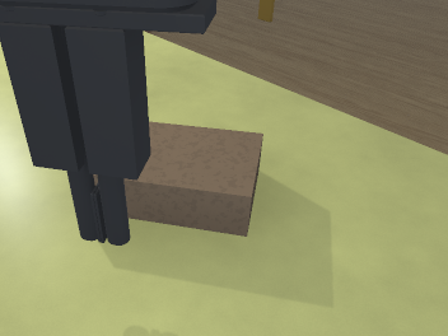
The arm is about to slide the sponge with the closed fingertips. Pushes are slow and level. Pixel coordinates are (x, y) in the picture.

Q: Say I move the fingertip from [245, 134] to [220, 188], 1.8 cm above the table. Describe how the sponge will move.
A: It slides, and turns clockwise by about 35° (seen from above).
